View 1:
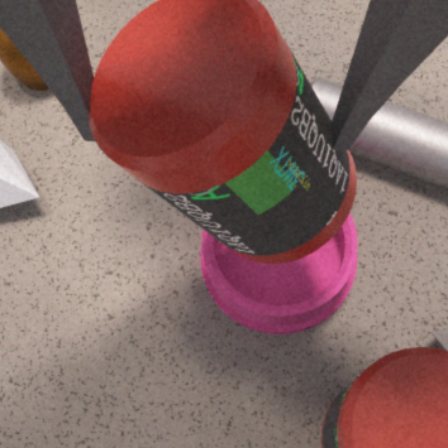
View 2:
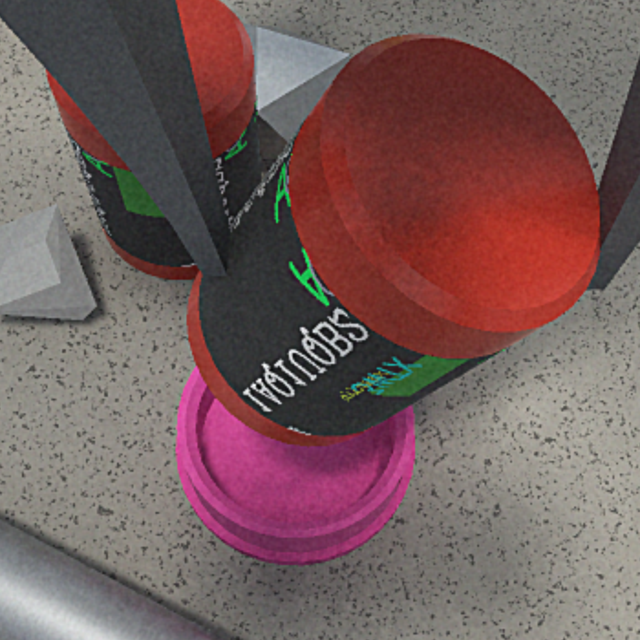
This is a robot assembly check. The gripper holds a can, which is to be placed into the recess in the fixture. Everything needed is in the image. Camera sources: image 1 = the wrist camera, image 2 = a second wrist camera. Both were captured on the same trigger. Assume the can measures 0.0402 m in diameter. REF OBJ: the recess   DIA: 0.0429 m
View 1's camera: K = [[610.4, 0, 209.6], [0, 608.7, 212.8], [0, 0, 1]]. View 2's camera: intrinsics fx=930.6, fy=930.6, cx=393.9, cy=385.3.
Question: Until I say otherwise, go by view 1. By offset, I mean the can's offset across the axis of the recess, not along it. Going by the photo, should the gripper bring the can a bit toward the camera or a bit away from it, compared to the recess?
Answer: A bit away from the camera, 1 mm.
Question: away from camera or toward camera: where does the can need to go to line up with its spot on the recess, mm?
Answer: away from camera, 1 mm
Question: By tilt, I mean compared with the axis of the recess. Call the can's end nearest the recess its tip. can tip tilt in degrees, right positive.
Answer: 22
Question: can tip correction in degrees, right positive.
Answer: -22
